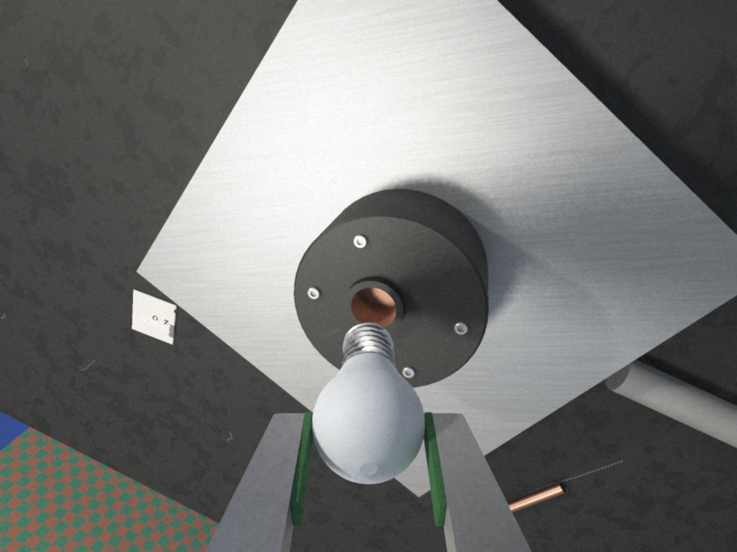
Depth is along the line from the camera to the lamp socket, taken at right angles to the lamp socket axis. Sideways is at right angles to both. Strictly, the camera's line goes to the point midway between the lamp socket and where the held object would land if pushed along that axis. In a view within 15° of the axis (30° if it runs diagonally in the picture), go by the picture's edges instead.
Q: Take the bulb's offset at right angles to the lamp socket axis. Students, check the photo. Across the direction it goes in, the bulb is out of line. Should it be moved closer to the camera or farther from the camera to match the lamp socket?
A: Farther
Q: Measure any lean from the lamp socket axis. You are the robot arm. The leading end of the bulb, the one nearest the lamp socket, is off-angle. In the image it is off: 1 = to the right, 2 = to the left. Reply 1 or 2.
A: 2
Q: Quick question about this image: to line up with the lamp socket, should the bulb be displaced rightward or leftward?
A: It should be displaced leftward.
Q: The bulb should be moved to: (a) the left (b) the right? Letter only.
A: a
